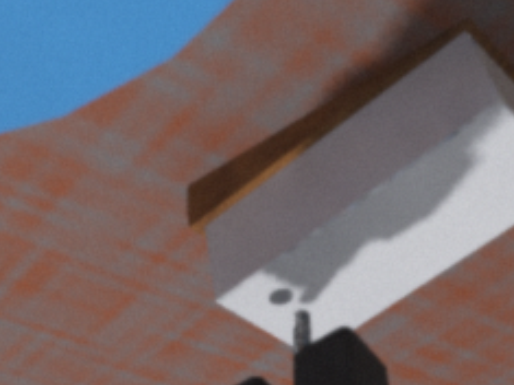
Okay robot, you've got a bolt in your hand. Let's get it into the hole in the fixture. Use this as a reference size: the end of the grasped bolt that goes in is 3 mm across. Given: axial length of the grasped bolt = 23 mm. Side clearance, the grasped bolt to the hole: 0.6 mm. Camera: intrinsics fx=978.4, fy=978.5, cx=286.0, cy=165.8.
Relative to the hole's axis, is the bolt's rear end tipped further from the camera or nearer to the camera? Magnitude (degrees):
14° nearer

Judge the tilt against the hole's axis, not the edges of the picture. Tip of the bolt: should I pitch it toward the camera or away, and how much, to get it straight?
Toward, 14°

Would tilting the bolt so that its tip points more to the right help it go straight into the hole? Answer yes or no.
no

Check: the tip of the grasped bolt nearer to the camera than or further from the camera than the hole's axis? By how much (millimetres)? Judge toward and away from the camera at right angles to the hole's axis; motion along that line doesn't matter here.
2.9 mm further

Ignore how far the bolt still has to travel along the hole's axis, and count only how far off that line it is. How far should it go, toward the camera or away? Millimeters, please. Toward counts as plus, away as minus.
+2.9 mm

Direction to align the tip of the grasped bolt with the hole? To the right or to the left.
Left

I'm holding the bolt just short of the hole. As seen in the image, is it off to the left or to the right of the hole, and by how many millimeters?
To the right, 2.5 mm

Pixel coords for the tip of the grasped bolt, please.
x=301, y=315

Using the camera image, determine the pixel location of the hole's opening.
x=281, y=296

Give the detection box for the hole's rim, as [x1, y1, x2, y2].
[268, 288, 294, 305]

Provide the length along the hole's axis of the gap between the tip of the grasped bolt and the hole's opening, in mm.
2.4

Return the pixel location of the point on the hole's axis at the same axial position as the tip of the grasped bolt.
x=283, y=308

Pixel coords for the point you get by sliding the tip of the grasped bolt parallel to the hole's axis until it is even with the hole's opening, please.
x=299, y=304
